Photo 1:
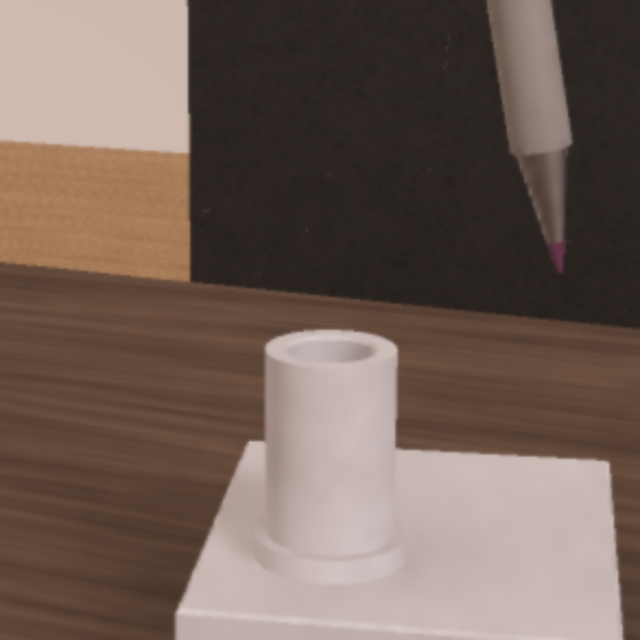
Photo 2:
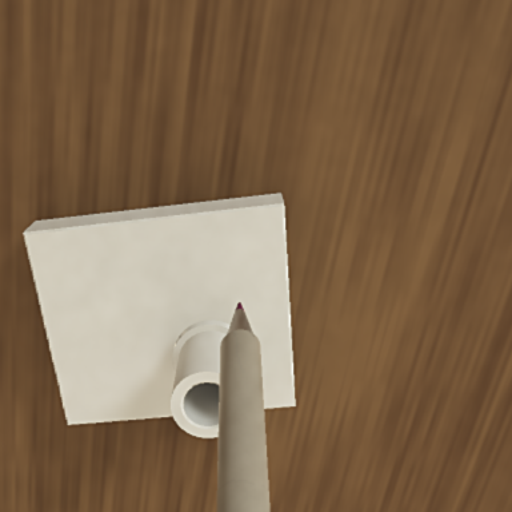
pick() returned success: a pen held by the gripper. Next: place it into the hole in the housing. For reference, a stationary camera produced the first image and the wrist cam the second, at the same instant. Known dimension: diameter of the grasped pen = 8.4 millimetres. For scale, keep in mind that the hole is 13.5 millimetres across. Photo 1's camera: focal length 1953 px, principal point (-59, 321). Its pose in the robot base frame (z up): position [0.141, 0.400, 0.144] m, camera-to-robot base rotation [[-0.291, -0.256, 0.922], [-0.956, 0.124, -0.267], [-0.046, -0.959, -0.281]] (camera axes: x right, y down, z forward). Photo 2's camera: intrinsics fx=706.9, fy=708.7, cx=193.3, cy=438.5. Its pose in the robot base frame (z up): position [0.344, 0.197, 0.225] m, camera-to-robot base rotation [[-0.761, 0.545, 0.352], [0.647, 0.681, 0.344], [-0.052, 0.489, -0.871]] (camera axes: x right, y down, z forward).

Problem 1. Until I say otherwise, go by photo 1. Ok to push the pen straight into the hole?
No. Swing the pen's rear end 10 degrees right, pivoting on its leading end. Shift the pen 33 mm left and 13 mm away from the camera. Then slide it straight in.
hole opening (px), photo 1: (330, 348)
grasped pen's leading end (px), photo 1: (560, 272)
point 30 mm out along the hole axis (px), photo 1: (332, 160)
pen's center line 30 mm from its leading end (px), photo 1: (528, 67)
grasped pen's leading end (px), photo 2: (239, 303)
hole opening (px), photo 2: (207, 405)
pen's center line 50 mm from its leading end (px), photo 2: (242, 444)
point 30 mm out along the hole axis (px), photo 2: (202, 462)
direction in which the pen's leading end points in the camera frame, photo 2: [0.04, -0.64, 0.77]
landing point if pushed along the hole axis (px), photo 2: (239, 282)
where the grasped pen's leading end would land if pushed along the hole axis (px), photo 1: (555, 382)
